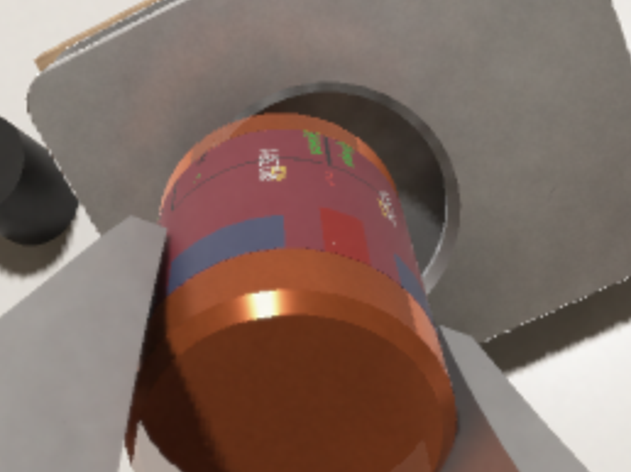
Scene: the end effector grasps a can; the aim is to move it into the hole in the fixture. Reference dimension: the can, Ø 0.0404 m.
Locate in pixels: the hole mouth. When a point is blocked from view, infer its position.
[326, 218]

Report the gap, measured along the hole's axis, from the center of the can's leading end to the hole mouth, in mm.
11.6 mm

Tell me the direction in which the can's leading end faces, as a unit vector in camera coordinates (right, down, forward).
[-0.04, -0.52, 0.85]

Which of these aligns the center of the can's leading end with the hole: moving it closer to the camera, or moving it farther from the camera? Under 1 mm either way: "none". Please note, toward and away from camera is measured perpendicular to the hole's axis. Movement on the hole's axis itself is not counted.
farther

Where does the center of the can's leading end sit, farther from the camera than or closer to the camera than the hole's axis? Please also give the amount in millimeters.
closer, 4.1 mm

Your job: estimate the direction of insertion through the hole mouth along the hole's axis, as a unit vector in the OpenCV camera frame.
[-0.05, -0.39, 0.92]

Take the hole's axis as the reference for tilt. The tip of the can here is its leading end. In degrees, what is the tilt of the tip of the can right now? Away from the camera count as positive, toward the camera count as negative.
-8°

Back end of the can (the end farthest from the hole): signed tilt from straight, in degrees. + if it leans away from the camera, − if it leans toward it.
8°

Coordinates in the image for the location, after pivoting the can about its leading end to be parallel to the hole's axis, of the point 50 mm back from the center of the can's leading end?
[290, 348]

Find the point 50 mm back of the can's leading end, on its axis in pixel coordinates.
[289, 399]

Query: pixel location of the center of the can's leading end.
[280, 223]

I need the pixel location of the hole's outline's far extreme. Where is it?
[340, 330]

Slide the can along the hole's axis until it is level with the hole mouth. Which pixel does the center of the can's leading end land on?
[279, 202]

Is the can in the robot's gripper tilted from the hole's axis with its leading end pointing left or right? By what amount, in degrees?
right, 1 degree
